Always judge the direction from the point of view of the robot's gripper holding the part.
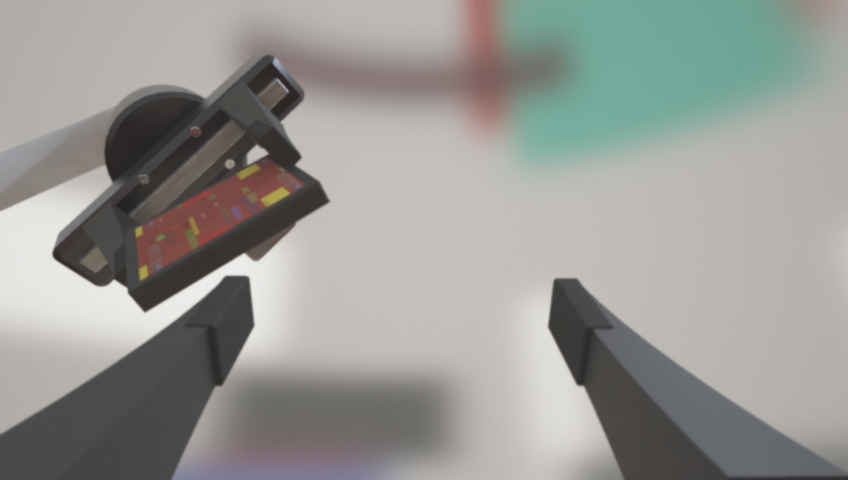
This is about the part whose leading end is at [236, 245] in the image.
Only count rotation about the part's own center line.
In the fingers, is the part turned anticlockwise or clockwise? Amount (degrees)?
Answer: Anticlockwise, 15.1°
